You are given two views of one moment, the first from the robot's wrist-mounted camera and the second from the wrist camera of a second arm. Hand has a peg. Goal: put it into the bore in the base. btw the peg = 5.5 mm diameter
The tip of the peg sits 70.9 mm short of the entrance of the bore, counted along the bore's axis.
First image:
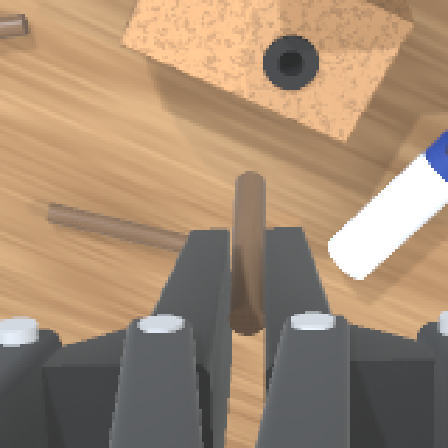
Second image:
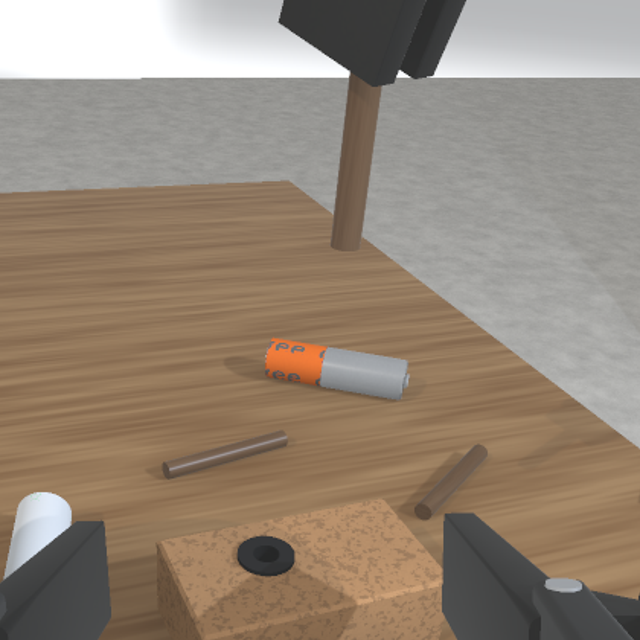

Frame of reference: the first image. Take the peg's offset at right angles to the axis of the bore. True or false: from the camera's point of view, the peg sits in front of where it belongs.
True
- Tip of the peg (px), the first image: (250, 184)
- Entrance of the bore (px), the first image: (291, 63)
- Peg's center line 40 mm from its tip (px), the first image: (247, 311)
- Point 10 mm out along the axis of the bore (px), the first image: (291, 80)
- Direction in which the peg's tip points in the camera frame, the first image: [0.03, -0.52, 0.85]
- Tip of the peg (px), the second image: (345, 246)
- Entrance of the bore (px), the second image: (266, 553)
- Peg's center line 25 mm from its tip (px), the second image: (364, 94)
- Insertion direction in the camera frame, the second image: [-0.06, 0.79, 0.61]
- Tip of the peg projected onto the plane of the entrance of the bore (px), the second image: (307, 547)
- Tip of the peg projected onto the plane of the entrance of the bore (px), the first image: (254, 43)
